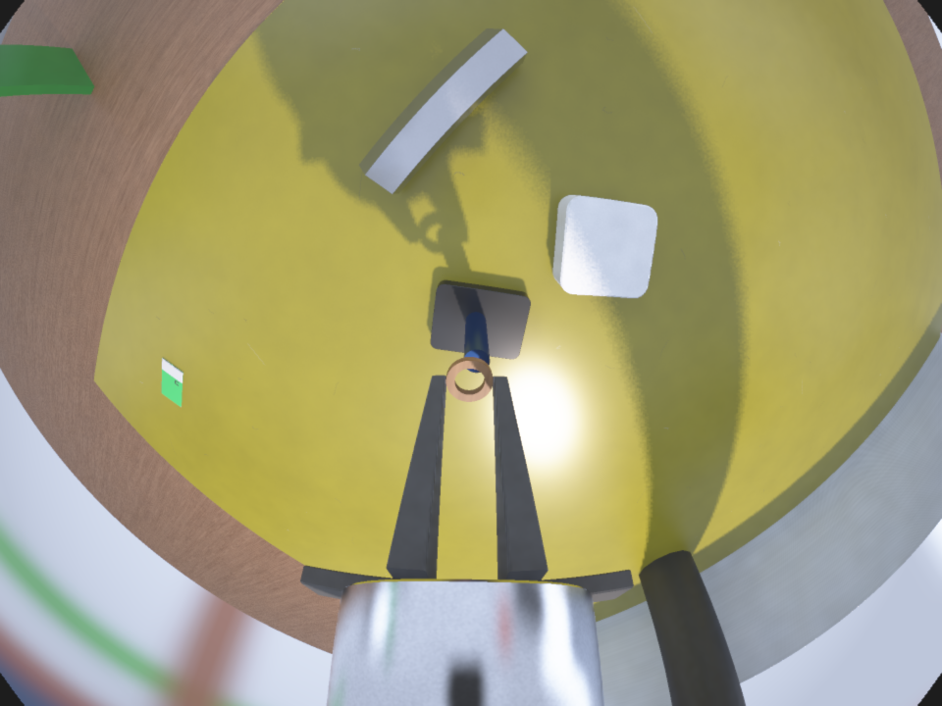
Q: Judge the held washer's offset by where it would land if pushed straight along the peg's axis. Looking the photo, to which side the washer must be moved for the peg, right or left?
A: Right
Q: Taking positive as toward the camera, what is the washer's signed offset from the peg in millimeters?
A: -5.0 mm
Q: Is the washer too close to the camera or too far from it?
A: Too far
